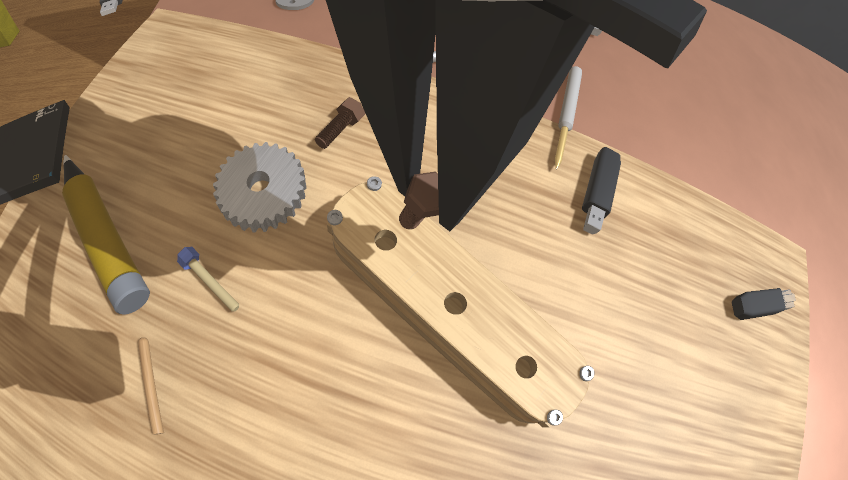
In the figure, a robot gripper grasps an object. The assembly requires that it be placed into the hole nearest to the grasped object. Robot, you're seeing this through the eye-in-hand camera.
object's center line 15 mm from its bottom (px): (419, 206)
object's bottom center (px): (409, 219)
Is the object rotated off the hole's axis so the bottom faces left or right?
left
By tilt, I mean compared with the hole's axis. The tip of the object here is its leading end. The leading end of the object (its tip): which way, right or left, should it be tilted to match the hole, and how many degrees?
Right, 8.1°
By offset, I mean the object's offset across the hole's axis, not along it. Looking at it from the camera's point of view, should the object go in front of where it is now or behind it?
front
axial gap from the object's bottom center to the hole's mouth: 20 mm
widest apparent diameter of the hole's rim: 23 px
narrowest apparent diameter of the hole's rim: 21 px
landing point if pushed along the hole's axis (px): (403, 240)
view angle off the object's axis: 22.4 deg
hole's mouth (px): (385, 240)
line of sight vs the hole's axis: 23.5 deg
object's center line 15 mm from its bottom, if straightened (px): (414, 200)
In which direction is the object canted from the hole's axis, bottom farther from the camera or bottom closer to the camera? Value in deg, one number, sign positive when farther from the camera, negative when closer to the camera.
+6.2
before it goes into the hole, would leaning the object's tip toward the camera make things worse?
no
